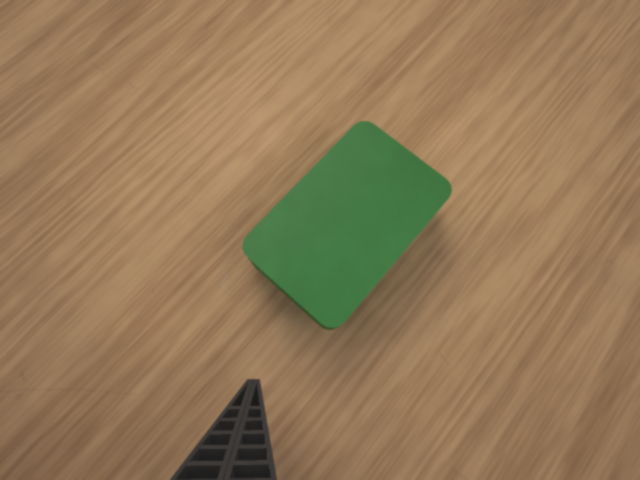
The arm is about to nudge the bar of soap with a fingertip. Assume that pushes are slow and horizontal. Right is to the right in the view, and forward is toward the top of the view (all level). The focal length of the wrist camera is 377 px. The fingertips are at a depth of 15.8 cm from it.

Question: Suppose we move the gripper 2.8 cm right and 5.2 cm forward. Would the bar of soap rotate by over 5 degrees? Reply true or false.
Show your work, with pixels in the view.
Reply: The push goes from (254, 392) to (321, 270).
In the view, it goes mostly up.
The center of mass is at (347, 225). Projected to the push's height, it's at (348, 221).
The push's line passes through the center of mass.
Pushing up, through the center of mass, slides it with almost no turn.
Answer: false

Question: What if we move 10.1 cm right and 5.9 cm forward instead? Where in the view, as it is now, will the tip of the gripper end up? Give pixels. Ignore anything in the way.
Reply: (478, 256)

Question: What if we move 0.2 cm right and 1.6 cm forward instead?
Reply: (261, 353)

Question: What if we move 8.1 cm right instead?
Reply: (446, 392)

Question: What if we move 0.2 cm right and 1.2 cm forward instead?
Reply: (260, 362)

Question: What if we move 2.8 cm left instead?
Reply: (186, 392)

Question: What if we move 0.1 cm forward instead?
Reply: (254, 391)
